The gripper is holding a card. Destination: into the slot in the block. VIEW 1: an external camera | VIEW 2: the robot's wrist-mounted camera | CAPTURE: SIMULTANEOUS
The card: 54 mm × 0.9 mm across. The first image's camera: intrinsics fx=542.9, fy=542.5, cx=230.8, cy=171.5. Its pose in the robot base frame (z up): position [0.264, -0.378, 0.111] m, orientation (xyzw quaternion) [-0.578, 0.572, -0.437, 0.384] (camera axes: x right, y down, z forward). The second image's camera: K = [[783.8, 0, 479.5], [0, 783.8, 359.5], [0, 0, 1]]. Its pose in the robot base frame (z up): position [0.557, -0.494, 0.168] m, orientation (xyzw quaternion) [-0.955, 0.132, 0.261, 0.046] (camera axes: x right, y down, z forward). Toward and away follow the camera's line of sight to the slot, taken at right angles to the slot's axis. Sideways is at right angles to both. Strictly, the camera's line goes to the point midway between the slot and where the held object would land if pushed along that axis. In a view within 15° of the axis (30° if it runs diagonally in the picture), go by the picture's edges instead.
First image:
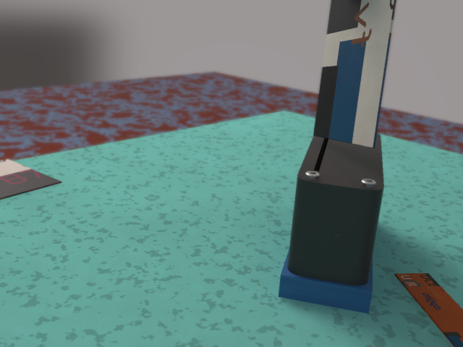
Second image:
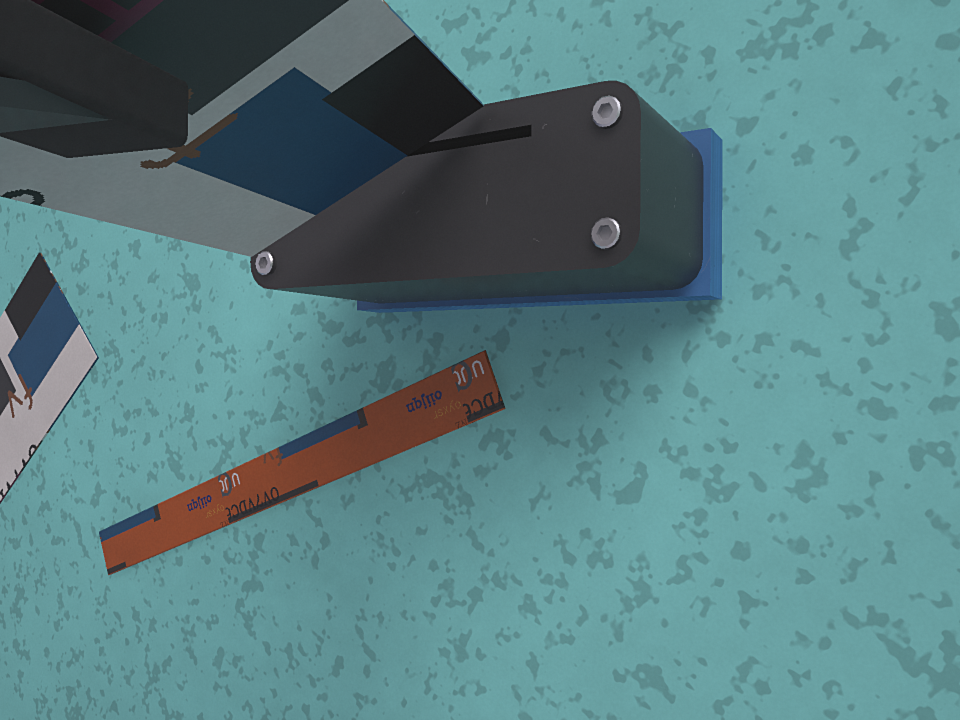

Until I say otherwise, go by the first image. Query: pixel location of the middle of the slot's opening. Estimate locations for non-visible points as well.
(322, 151)

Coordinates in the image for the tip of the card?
(340, 141)

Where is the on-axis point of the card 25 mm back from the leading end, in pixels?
(348, 79)

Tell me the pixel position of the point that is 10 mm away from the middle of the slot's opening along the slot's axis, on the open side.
(325, 128)

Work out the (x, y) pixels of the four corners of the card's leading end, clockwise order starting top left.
(314, 135), (316, 136), (372, 147), (370, 147)

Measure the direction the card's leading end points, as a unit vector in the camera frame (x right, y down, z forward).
[-0.11, 0.99, 0.12]

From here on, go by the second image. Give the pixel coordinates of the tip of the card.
(361, 183)

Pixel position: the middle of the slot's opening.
(403, 151)

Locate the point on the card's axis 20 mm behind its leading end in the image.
(304, 155)

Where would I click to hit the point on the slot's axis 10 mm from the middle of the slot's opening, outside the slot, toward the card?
(370, 138)

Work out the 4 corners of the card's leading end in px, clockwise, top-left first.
(255, 249), (475, 106), (477, 110), (257, 253)

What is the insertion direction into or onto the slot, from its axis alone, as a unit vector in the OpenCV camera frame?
[0.51, 0.02, 0.86]

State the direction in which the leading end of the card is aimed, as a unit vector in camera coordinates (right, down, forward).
[0.32, 0.02, 0.95]

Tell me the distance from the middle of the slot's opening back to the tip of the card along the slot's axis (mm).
6.7 mm

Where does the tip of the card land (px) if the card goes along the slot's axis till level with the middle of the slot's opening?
(383, 190)

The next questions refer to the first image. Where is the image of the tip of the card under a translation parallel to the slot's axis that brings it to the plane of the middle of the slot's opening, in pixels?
(338, 156)

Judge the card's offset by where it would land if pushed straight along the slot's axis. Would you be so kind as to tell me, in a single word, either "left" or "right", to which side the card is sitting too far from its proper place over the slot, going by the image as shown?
right

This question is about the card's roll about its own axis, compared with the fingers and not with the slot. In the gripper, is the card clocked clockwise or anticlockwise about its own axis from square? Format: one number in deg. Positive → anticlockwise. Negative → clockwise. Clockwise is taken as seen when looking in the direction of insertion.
28

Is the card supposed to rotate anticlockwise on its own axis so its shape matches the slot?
no

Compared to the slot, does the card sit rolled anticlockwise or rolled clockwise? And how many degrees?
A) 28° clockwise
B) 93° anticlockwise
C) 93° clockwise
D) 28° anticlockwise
D

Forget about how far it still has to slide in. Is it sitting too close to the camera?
Yes

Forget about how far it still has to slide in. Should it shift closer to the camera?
No

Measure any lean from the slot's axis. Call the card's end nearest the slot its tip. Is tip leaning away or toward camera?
toward

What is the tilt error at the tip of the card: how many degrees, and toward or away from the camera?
12° toward the camera

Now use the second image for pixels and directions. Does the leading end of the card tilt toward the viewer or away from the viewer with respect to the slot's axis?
away

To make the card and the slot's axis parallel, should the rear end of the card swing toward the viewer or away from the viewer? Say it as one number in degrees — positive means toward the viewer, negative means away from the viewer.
-11
